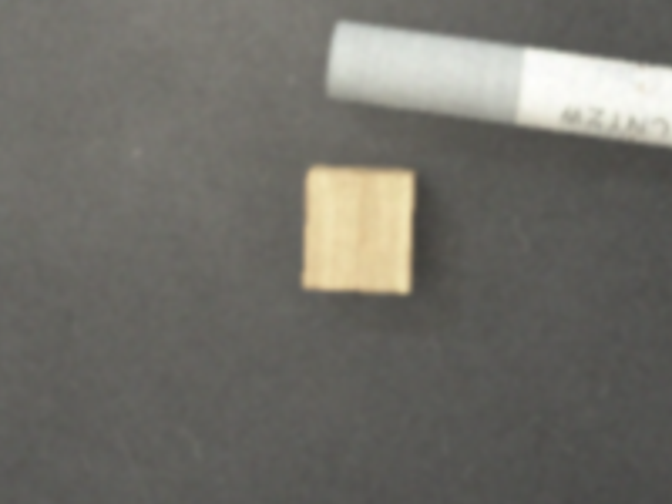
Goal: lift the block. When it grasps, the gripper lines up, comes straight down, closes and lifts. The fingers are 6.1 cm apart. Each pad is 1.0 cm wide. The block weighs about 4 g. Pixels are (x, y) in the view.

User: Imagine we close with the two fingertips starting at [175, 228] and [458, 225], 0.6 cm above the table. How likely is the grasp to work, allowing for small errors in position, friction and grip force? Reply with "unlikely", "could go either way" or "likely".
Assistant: likely
